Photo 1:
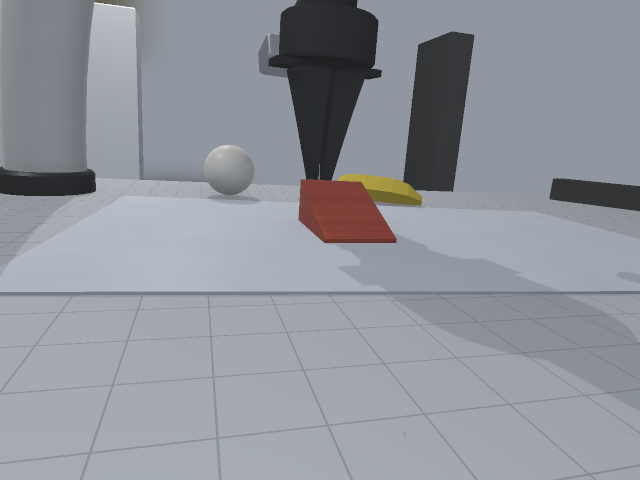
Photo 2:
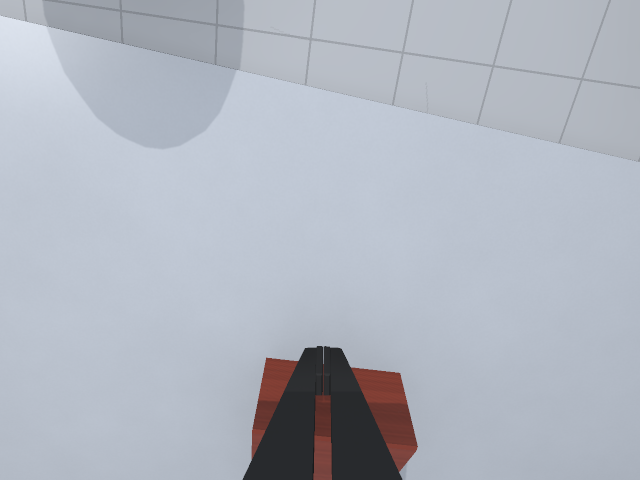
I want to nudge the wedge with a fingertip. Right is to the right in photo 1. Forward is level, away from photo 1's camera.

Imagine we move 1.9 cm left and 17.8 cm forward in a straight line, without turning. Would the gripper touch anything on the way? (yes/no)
no
